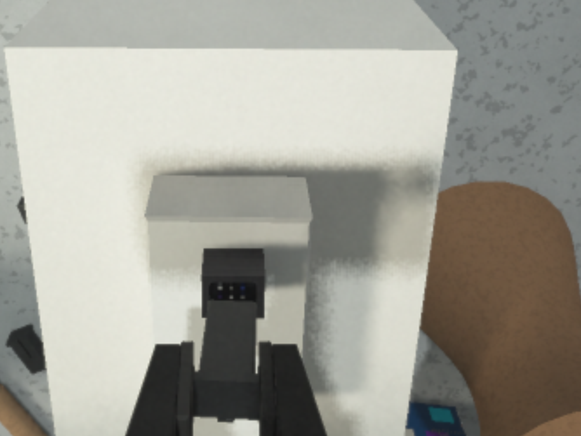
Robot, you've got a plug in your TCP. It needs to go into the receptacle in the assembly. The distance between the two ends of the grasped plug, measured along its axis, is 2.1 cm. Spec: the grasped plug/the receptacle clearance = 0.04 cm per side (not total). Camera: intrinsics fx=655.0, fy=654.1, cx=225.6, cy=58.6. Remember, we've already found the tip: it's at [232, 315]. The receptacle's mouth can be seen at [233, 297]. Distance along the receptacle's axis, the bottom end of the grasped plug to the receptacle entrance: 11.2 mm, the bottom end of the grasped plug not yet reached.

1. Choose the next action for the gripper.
Swing the plug's back end 3° right and 4° to the far side, pivoting on its tip. Shift the plug 0.005 m to the far side. Then push it straight in.

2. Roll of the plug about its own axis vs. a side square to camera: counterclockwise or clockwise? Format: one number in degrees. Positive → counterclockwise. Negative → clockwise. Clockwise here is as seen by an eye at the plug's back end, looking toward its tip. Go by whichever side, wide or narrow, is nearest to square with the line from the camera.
3

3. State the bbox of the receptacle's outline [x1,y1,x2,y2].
[209, 282, 257, 312]

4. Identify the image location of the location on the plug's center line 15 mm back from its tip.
[227, 372]

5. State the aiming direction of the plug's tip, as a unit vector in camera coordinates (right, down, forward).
[0.06, -0.30, 0.95]

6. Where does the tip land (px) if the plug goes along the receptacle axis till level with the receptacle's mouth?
[232, 277]

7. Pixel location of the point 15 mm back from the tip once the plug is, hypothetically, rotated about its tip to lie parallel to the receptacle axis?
[231, 377]
